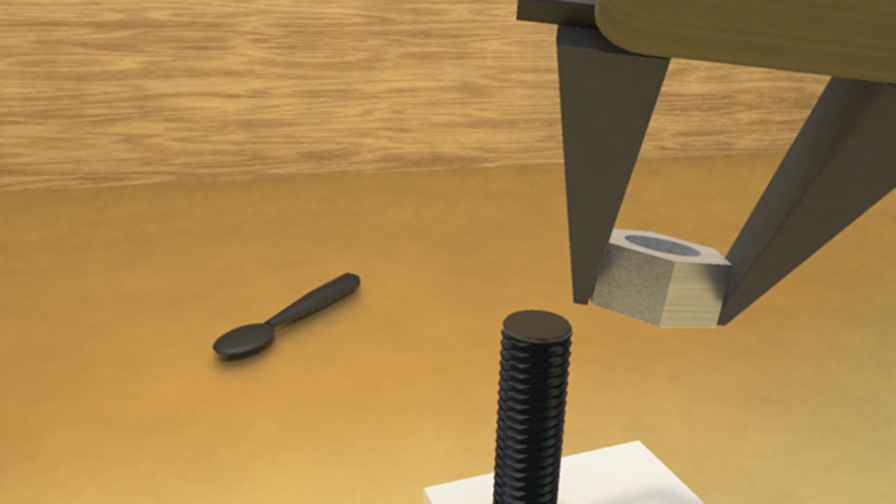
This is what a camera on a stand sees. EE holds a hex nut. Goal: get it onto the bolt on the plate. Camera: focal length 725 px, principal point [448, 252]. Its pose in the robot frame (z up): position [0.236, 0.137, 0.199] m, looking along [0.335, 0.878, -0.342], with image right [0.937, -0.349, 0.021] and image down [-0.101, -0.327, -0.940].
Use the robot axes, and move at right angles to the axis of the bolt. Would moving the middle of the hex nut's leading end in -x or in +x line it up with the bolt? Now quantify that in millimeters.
-x, 32.1 mm
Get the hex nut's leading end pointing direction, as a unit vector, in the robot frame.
[-0.17, -0.05, -0.98]
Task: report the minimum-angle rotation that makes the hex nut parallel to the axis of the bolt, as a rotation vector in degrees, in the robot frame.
[3, -10, 0]
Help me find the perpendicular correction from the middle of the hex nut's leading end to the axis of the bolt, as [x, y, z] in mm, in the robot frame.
[-32.1, 14.4, 0.0]
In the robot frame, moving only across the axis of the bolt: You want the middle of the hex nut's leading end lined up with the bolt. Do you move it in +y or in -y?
+y
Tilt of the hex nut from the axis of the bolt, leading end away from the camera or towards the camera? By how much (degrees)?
Towards, 8°
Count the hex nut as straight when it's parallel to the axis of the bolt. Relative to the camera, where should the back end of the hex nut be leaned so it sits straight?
Toward the camera
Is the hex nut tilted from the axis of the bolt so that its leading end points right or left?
Left
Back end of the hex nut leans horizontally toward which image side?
Right
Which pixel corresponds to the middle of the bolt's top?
[537, 323]
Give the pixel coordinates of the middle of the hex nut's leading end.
[647, 305]
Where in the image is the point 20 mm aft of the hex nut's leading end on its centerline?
[662, 246]
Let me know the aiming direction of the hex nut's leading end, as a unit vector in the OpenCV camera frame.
[-0.16, 0.96, 0.24]
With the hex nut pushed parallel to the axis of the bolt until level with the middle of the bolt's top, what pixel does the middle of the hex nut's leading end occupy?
[644, 328]
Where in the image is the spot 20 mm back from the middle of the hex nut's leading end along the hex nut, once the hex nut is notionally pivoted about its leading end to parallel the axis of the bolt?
[654, 247]
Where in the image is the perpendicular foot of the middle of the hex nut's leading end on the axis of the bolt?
[538, 300]
